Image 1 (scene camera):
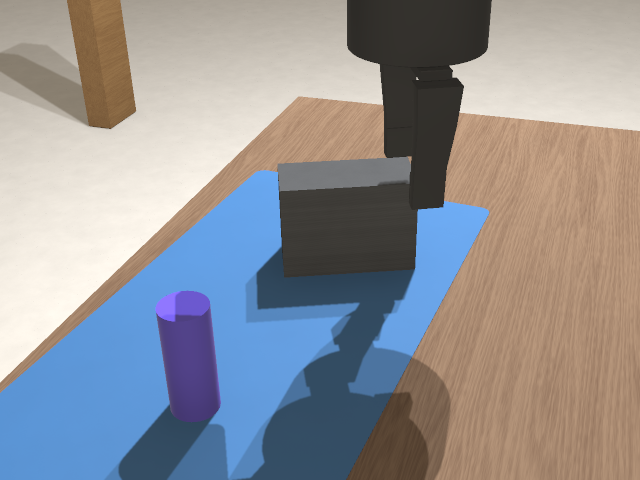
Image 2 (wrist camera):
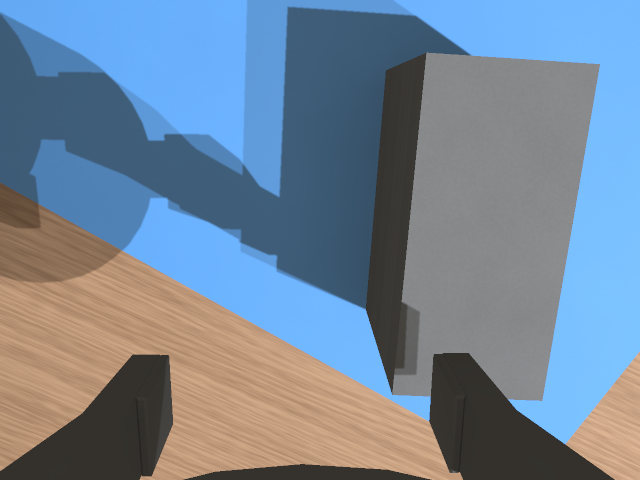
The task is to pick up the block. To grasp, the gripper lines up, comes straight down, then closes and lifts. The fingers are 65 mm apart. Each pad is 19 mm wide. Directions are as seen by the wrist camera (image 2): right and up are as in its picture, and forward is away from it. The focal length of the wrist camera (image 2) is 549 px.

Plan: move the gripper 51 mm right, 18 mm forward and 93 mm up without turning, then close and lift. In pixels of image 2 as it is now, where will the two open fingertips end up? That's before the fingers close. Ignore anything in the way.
(368, 44) and (595, 47)

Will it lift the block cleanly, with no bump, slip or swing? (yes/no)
yes

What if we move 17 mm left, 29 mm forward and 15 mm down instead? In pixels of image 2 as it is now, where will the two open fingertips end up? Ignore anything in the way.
(142, 411) and (357, 410)

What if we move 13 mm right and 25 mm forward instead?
(238, 366) and (457, 365)
